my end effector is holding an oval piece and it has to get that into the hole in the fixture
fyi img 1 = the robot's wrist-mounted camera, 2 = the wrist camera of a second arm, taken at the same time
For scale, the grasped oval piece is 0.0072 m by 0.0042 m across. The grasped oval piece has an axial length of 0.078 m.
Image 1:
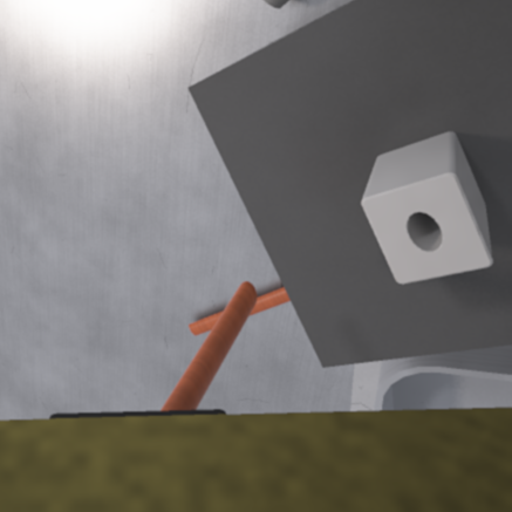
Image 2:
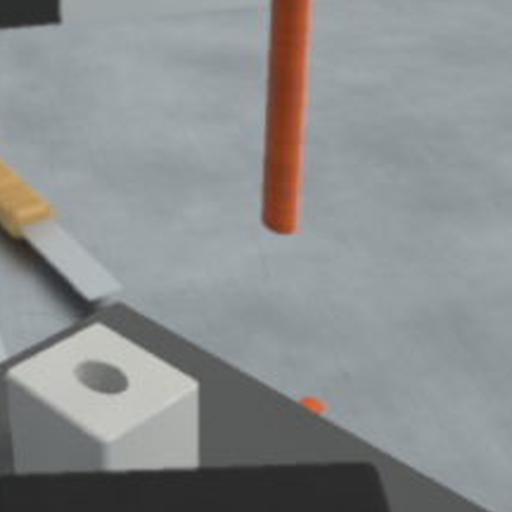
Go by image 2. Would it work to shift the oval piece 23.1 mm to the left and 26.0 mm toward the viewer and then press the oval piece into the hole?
No. Tilt the oval piece's back end 2° toward the viewer, pivoting on its tip. Turn it 27° anticlockwise, as seen from its back end. Then make that move, and guide it straight in.
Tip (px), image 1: (247, 295)
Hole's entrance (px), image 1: (424, 232)
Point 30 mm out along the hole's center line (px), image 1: (416, 315)
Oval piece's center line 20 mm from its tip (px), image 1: (214, 350)
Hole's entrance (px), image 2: (100, 376)
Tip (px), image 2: (278, 223)
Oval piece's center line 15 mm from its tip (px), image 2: (283, 122)
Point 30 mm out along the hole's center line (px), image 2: (91, 158)
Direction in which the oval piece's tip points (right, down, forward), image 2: [0.03, 0.89, 0.45]
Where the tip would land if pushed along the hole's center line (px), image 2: (275, 269)
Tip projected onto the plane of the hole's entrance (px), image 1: (256, 279)
